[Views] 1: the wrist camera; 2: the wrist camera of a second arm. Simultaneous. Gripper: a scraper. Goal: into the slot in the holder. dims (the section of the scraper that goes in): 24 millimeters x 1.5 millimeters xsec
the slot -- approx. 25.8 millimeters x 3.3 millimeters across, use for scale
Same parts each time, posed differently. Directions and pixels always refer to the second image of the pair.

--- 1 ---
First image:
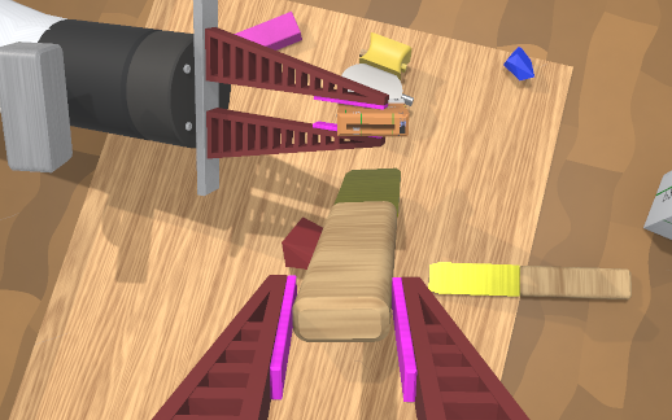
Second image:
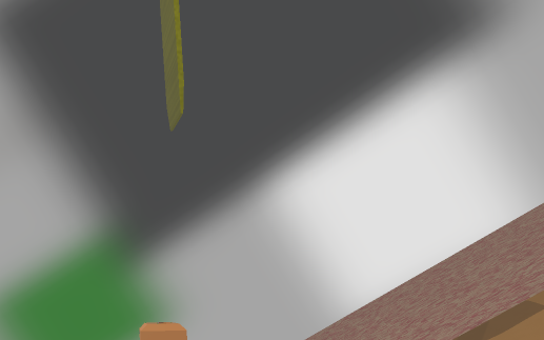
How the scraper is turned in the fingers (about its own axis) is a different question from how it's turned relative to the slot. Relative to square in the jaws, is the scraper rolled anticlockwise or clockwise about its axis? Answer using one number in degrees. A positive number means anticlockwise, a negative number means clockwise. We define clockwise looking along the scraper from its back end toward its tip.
4
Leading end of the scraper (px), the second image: (176, 122)
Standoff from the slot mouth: 6.04 cm

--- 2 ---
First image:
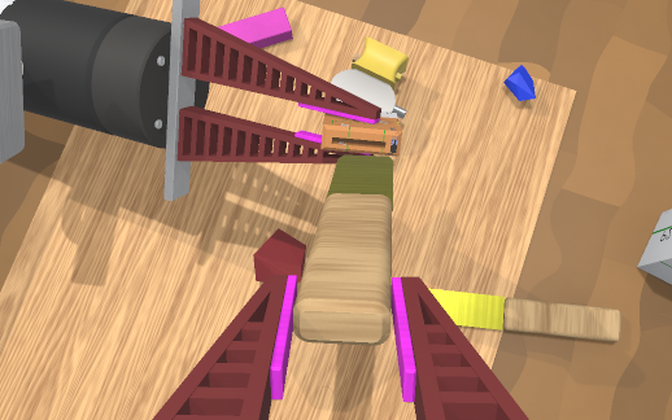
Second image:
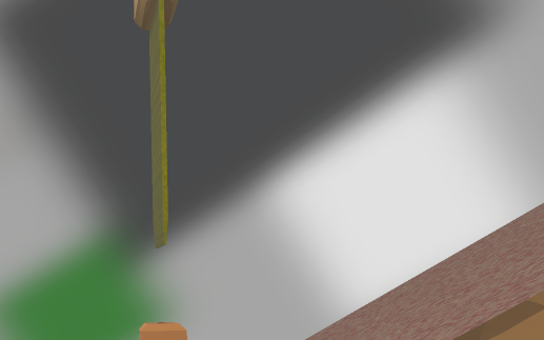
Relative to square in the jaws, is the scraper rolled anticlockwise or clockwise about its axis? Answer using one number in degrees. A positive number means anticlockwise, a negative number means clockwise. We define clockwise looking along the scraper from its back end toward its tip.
0
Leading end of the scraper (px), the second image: (160, 246)
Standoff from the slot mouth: 2.34 cm

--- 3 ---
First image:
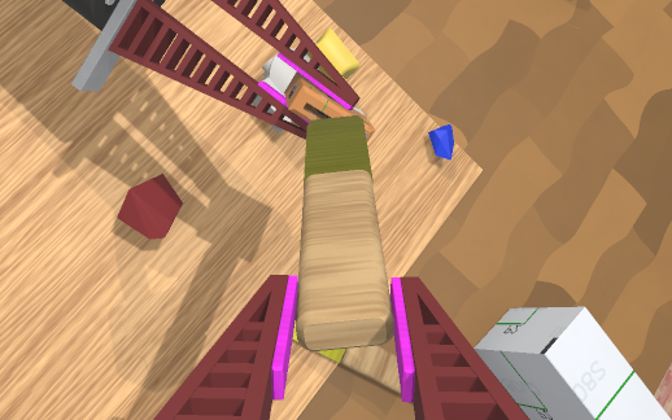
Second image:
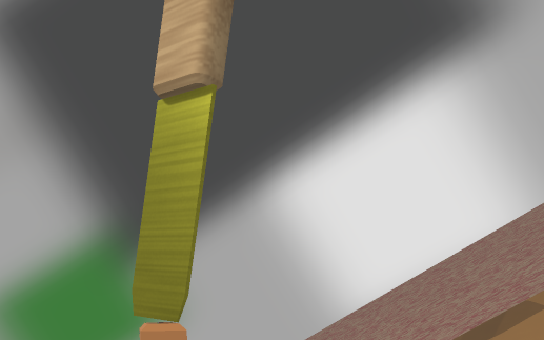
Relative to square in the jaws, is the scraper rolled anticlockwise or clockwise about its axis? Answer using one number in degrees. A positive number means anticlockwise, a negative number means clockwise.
7
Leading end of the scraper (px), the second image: (155, 318)
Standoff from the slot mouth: 0.13 cm

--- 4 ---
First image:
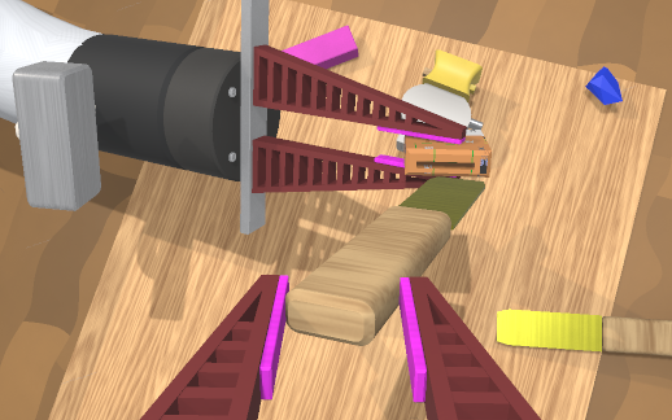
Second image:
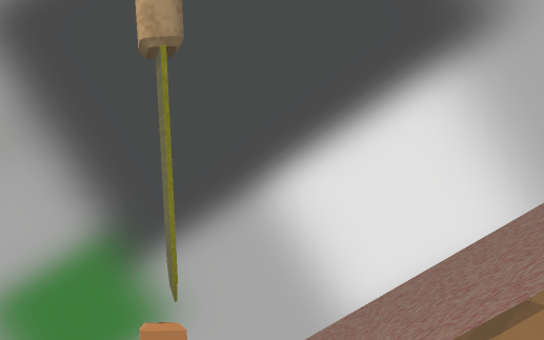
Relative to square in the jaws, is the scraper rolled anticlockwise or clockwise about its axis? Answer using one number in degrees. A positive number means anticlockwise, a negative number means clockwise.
-1
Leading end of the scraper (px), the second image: (173, 293)
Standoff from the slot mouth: 0.92 cm
